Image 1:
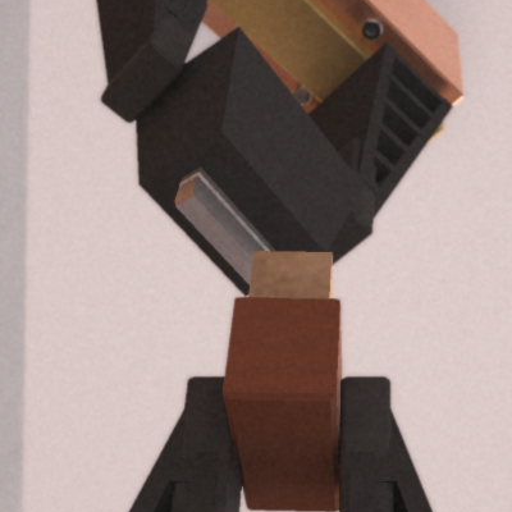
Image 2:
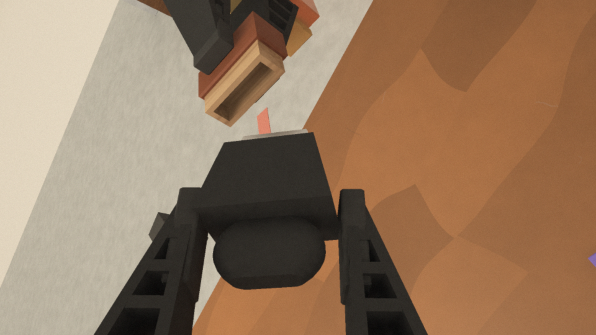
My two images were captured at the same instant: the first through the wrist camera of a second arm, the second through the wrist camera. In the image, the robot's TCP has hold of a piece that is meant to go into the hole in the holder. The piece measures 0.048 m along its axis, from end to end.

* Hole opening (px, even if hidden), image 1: (298, 314)
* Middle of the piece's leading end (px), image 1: (227, 247)
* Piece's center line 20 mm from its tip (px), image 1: (244, 178)
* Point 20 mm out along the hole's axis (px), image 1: (305, 214)
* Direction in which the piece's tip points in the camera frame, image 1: [-0.04, 0.64, -0.76]
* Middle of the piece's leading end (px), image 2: (275, 136)
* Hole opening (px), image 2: (244, 92)
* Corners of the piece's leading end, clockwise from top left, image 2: (243, 136), (306, 128), (308, 136), (246, 143)
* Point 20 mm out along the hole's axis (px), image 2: (248, 133)
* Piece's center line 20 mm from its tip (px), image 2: (272, 189)
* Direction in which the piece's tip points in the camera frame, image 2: [0.02, -0.80, 0.59]
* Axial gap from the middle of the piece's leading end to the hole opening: 12.9 mm
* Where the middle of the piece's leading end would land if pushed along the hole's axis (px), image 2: (271, 110)
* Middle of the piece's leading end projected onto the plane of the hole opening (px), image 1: (218, 314)
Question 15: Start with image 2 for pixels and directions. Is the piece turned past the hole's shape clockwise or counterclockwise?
clockwise
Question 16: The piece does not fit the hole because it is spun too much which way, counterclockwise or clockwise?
clockwise
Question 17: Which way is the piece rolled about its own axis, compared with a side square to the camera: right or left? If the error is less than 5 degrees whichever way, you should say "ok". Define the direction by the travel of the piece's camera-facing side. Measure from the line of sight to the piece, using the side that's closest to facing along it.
Left
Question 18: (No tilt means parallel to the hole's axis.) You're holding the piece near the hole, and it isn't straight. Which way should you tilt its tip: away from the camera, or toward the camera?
away
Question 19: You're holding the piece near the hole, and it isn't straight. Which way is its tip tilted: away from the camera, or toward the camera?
toward
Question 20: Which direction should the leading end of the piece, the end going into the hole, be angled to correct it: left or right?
left
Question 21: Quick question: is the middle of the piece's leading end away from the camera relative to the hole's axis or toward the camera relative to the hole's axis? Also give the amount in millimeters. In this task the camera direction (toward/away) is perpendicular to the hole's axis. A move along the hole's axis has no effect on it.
8.6 mm away
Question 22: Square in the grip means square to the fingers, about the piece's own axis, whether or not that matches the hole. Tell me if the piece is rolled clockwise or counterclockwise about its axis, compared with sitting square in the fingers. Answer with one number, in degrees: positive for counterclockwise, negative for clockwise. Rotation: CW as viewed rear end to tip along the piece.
11
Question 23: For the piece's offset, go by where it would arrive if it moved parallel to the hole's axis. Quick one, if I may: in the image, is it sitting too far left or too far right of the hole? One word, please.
right
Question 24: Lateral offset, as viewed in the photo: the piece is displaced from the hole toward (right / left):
Right
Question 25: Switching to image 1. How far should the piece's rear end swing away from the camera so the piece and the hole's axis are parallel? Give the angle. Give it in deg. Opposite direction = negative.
-12
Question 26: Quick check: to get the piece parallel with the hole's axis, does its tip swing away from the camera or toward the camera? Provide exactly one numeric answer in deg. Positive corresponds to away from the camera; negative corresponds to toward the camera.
12
